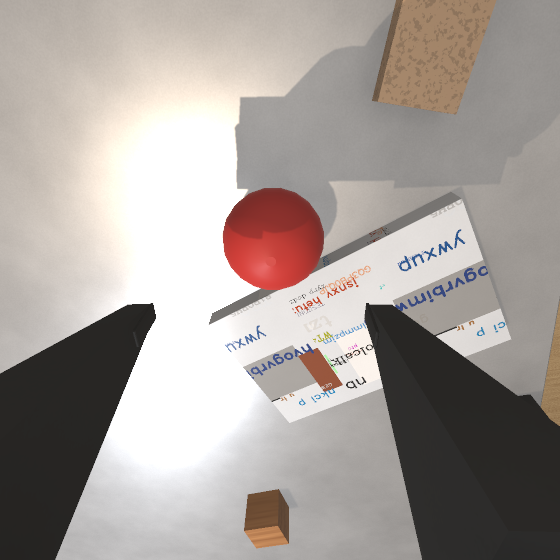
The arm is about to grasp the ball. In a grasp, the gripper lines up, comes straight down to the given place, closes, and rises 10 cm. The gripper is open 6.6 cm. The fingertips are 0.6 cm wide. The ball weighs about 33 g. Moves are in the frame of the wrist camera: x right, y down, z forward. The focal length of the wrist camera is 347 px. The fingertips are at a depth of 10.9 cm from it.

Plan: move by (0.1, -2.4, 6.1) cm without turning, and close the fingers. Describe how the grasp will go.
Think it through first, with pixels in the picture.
Open fingertips: (201, 250) and (336, 250)
Their height above the table: 2.0 cm
Way in: clear.
The fingers overlap it by 2.7 cm from their tips.
Width at the pads: 4.6 cm
Once gripped, the pads press on it about 20° from head-on.
Weight: about 33 g
Center of mass: (273, 239), 0.7 cm horizontally from the middle of where it's gripped
The pads can hold that.
Answer: It's held firmly, and lifts cleanly.

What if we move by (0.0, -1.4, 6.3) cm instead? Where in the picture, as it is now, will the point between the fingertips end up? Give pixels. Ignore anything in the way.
(266, 271)

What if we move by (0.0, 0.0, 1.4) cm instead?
(261, 307)

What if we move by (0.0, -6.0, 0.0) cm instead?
(259, 120)

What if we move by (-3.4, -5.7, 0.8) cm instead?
(159, 139)
